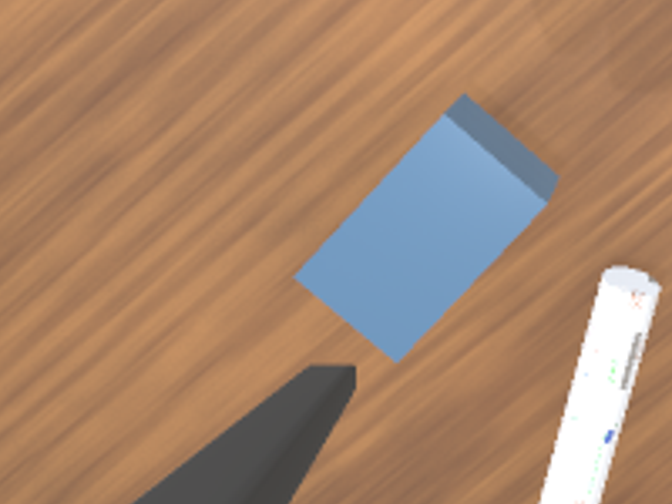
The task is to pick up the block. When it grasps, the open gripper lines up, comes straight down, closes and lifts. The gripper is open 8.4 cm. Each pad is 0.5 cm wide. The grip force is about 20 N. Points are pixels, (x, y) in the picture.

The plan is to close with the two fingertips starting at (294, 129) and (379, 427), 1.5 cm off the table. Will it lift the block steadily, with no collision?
No
